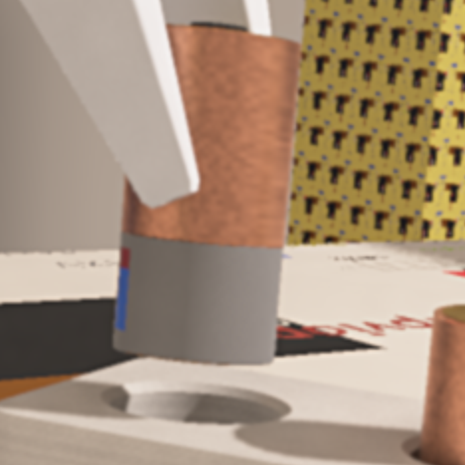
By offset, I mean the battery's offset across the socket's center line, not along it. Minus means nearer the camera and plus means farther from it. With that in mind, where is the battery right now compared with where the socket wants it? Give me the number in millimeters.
-5 mm
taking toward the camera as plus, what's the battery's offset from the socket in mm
+5 mm
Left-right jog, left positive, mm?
-1 mm
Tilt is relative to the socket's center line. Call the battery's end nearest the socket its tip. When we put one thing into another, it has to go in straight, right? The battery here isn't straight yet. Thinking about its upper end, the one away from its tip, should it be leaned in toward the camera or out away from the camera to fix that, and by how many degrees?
In toward the camera, 5 degrees.
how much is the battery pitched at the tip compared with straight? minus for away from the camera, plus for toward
+5°
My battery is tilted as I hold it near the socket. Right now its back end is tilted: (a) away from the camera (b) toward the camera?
a
